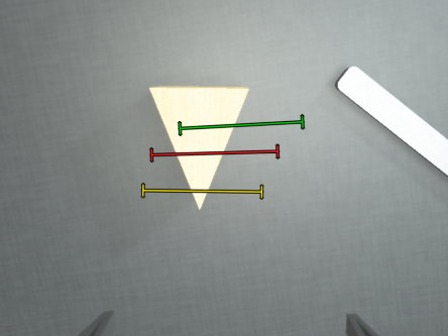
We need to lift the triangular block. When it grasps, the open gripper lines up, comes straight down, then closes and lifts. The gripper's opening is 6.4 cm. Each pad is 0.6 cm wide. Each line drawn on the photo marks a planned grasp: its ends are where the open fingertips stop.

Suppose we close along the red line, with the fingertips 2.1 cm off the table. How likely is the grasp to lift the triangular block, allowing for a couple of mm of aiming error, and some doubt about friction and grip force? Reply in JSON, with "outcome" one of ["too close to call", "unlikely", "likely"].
{"outcome": "likely"}
